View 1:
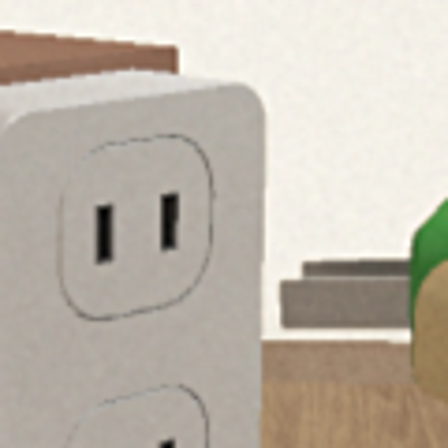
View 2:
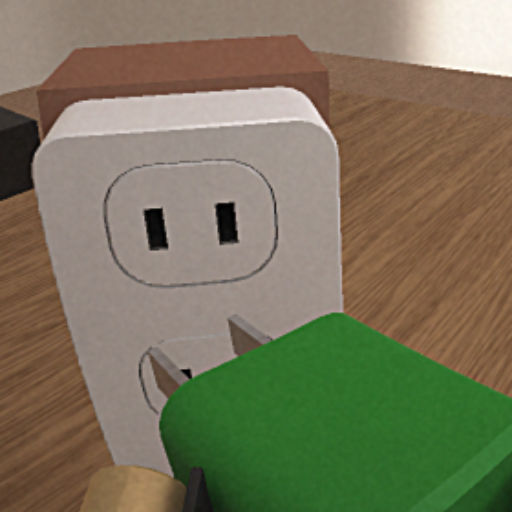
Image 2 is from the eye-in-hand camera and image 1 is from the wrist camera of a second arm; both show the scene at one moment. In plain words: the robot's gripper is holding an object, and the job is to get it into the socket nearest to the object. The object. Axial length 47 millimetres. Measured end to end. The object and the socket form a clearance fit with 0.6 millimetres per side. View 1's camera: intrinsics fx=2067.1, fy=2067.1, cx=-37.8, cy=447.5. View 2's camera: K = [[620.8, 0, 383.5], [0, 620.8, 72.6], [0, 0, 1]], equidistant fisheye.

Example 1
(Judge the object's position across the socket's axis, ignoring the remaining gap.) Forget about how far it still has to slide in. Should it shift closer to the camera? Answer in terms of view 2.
Yes

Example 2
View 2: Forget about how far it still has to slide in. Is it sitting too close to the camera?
No

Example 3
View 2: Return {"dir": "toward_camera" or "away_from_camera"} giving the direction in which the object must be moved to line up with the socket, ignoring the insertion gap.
{"dir": "toward_camera"}

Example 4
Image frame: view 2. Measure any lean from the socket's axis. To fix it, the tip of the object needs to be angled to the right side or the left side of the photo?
It needs to be angled to the right side.

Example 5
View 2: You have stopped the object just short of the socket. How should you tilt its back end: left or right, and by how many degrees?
Left, 27.2°

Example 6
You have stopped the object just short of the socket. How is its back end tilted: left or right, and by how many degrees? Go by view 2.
Right, 27.2°

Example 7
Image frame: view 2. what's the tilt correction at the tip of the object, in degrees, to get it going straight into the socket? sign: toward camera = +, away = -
+7.5°
